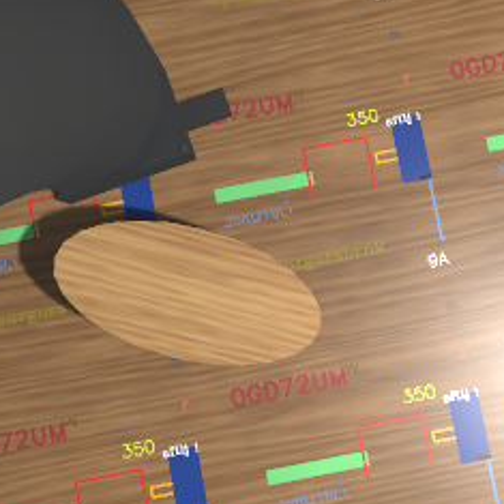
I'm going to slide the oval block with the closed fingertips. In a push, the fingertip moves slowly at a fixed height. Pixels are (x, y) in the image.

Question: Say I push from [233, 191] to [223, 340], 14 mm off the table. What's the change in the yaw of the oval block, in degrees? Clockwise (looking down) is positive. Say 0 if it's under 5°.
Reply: 43

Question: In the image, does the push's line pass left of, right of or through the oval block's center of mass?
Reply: Right of it

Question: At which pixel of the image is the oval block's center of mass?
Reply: [191, 291]
